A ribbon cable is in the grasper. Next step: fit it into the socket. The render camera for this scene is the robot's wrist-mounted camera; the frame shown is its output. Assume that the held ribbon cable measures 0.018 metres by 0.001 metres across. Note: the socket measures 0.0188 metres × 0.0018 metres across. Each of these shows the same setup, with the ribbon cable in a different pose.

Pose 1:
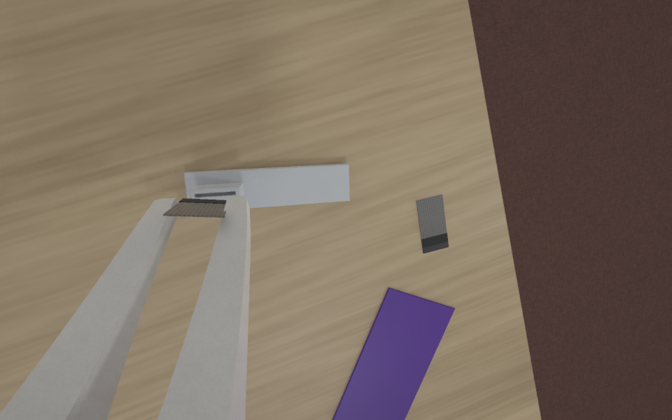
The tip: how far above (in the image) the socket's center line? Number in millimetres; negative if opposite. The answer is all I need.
+0.3
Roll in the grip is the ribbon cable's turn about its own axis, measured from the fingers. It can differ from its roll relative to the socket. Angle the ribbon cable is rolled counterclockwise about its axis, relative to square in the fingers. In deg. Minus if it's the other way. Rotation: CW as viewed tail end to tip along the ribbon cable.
-7
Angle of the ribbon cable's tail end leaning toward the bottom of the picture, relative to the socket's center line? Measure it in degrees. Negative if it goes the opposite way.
-1
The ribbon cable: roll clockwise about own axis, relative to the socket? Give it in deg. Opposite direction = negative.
+8
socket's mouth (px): [215, 194]
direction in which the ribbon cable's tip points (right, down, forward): [-0.27, -0.17, 0.95]

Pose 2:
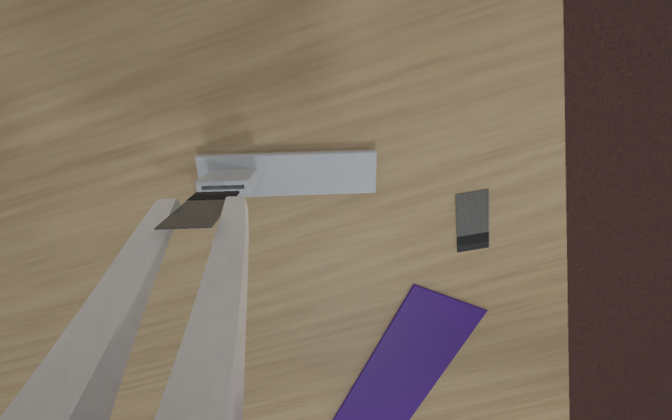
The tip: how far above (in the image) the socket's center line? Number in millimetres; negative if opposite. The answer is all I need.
0.0
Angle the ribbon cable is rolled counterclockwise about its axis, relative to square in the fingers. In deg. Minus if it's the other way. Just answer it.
0
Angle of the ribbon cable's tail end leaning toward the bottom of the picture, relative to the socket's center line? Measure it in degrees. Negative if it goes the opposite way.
0
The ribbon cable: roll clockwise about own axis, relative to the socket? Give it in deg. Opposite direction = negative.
0
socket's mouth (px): [222, 187]
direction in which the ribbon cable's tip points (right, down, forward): [-0.03, -0.37, 0.93]

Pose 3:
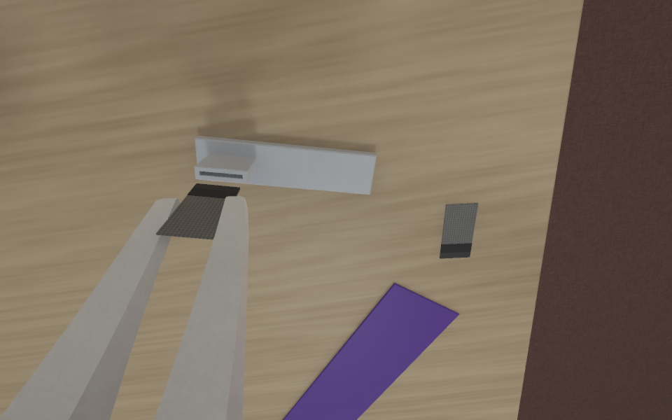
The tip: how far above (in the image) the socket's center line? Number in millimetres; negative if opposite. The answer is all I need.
-1.5
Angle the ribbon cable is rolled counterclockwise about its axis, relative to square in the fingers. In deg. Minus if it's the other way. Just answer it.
-7
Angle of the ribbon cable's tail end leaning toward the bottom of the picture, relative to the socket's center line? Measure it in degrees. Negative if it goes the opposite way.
+5
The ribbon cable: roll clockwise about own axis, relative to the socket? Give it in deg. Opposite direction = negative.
0
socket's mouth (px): [221, 175]
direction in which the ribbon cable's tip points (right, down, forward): [0.00, -0.52, 0.86]

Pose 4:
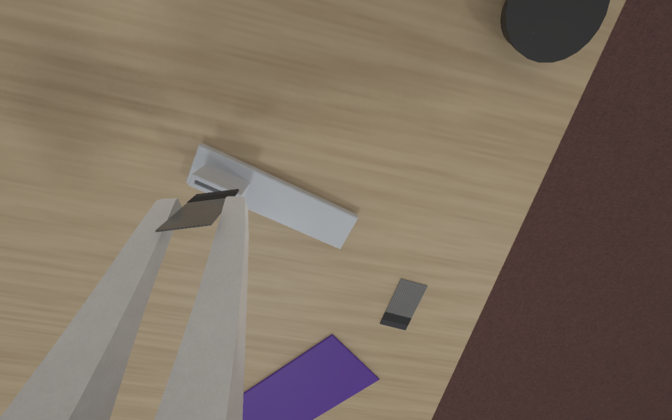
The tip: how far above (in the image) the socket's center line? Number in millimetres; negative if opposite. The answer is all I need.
+2.4
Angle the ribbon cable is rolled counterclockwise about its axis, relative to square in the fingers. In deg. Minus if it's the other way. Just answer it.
+6
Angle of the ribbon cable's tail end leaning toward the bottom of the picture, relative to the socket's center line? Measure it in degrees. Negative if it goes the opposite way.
0
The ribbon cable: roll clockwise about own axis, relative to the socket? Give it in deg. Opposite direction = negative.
-34
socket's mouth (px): [214, 190]
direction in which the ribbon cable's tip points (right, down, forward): [-0.03, -0.37, 0.93]

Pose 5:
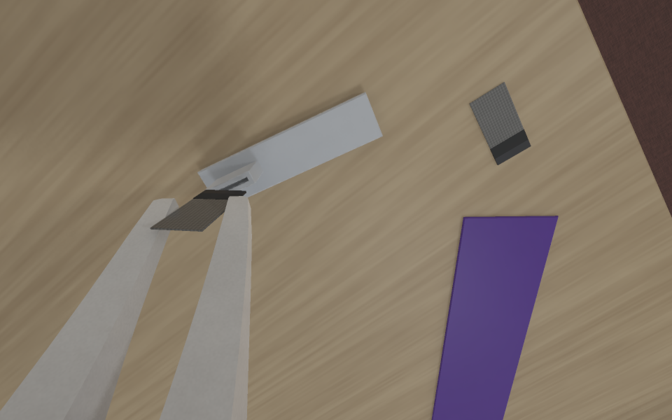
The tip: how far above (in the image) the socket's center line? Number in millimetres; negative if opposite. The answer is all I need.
-0.1
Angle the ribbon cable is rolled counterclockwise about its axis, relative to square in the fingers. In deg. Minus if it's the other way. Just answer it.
0
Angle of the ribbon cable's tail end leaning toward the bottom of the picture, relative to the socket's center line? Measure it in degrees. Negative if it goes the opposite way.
+2
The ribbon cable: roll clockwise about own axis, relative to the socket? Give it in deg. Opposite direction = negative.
+23
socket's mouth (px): [228, 187]
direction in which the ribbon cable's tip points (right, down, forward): [0.14, -0.40, 0.91]

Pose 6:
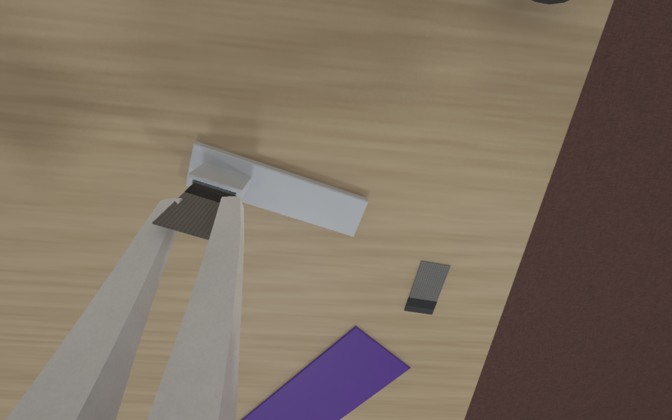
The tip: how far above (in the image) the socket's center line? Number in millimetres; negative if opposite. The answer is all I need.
+0.4
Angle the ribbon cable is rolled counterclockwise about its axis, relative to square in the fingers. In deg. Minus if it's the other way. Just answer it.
-22
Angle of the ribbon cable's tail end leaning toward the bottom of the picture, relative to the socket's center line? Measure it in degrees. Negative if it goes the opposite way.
+3
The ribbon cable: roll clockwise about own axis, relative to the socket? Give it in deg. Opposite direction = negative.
+1
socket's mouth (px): [213, 188]
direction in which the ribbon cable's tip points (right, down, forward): [-0.03, -0.42, 0.91]
